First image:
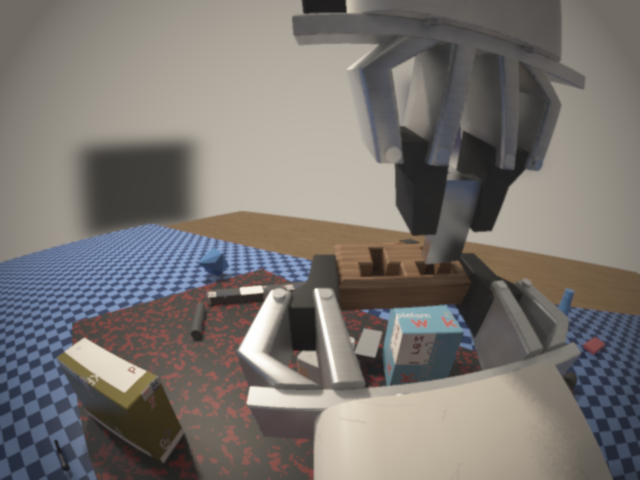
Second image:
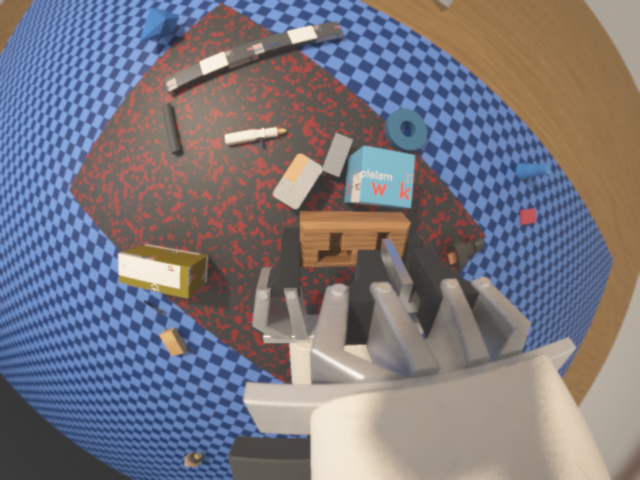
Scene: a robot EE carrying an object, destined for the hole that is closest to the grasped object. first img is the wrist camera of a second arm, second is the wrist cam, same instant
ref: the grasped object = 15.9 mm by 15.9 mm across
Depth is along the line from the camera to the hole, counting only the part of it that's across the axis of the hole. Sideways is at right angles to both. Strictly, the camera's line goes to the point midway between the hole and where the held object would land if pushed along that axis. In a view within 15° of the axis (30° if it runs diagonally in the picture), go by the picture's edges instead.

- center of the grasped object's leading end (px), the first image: [436, 250]
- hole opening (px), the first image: [433, 259]
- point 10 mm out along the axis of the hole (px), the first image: [439, 241]
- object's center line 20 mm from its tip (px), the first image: [445, 209]
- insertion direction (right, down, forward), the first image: [0.00, 0.81, 0.58]
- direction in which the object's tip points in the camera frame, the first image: [0.05, 0.81, 0.59]
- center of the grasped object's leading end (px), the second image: [384, 252]
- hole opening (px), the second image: [381, 248]
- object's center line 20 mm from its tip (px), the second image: [394, 275]
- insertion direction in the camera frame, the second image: [-0.07, -0.48, 0.87]
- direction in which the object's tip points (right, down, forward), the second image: [-0.02, -0.48, 0.88]
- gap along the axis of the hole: 5 mm
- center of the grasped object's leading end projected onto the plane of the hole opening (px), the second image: [381, 247]
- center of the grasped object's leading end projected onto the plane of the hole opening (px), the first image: [433, 259]
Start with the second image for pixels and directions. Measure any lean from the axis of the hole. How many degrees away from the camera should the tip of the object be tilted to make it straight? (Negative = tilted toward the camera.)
-1.5°
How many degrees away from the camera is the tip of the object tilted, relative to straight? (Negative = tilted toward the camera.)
1.5°
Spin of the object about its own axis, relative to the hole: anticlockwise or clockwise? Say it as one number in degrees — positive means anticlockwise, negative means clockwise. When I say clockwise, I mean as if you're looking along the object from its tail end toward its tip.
1.5
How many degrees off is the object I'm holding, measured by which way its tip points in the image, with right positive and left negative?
2.6°
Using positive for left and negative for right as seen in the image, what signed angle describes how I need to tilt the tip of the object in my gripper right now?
2.6°
